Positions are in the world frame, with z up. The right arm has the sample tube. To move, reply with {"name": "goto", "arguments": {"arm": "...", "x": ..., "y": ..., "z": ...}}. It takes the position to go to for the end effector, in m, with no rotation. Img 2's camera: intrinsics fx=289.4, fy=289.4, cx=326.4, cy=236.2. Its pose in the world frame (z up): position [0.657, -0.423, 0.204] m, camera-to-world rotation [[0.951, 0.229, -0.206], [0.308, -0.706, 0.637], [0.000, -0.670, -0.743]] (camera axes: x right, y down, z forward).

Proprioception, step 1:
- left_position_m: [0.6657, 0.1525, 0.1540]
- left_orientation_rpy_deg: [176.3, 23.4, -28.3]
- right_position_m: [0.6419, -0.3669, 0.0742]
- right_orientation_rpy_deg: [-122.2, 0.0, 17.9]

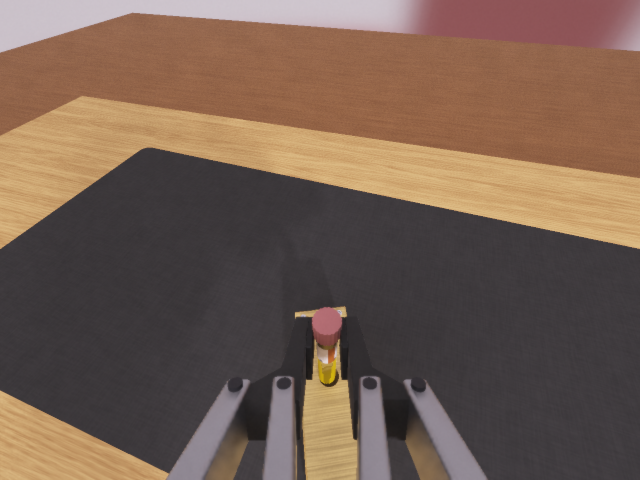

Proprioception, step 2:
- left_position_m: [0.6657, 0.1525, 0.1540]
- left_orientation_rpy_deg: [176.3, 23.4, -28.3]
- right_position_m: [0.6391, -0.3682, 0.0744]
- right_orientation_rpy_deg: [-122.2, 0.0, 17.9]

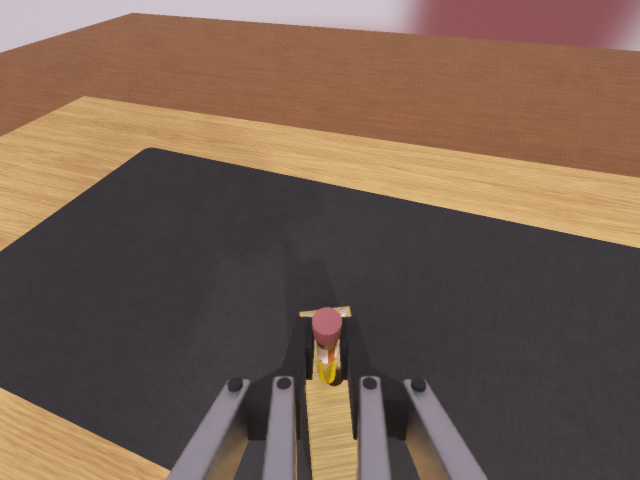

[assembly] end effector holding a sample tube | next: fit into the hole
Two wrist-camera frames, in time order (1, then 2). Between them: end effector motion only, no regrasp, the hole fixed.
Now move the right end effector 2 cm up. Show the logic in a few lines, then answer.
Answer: Now at [0.6391, -0.3682, 0.0744]
Move by [0.0000, 0.0000, 0.0200]
x: 0.6391 + 0.0000 = 0.6391
y: -0.3682 + 0.0000 = -0.3682
z: 0.0744 + 0.0200 = 0.0944
Answer: {"name": "goto", "arguments": {"arm": "right", "x": 0.6391, "y": -0.3682, "z": 0.0944}}
